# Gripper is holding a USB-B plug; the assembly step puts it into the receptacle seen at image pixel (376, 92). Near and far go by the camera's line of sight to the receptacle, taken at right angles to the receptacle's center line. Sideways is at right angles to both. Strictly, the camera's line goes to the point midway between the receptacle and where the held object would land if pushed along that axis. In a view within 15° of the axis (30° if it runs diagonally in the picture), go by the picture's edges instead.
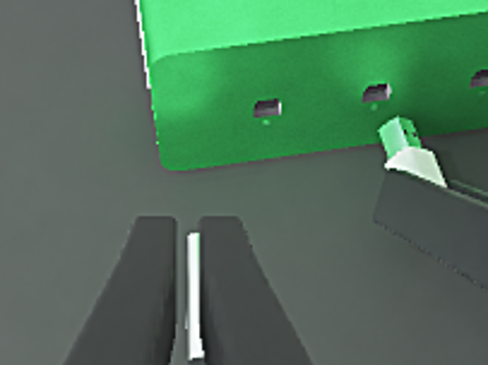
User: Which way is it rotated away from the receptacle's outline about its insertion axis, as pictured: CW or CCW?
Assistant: CW

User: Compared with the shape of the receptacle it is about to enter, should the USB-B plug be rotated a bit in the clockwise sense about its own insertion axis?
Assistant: No

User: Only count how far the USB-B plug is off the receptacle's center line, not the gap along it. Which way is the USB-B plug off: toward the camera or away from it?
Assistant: Away from the camera, 11.8 mm.

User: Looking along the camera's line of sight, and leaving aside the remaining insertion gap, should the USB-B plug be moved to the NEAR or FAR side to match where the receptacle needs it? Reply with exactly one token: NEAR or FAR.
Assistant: NEAR

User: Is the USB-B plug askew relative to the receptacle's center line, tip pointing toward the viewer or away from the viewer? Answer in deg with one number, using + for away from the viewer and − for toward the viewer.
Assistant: -3

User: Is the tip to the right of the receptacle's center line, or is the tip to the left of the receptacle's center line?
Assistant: right

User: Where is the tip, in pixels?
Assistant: (396, 125)

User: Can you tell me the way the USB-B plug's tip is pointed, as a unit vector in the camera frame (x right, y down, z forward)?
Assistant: [-0.17, -0.79, 0.59]

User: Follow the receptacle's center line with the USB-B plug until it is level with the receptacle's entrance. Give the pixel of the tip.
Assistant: (391, 112)
